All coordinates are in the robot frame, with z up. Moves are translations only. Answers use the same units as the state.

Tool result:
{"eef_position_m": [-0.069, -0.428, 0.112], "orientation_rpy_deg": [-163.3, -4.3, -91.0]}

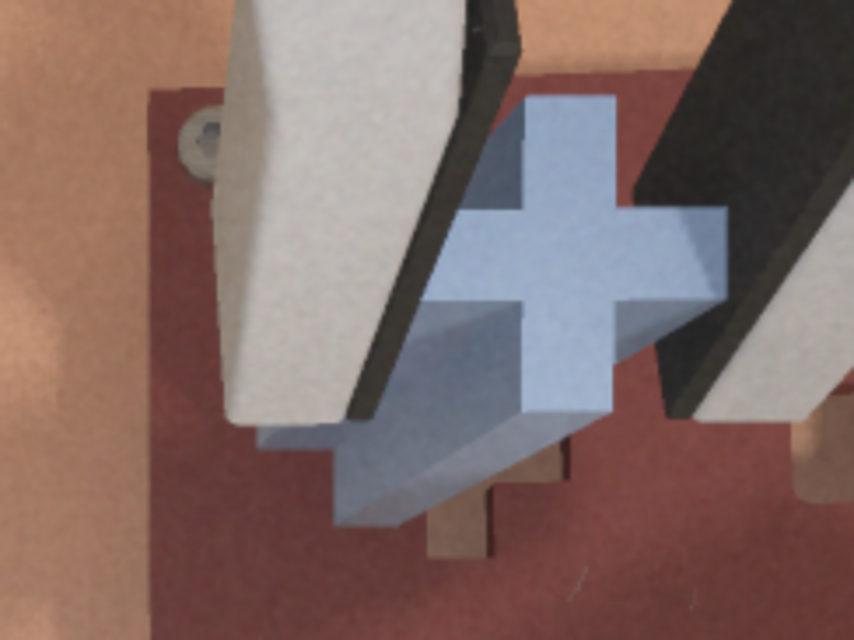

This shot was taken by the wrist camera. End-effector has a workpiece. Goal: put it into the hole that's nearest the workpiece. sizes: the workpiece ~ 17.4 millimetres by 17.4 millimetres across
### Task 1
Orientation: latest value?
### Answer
[-163.3, -4.3, -91.0]
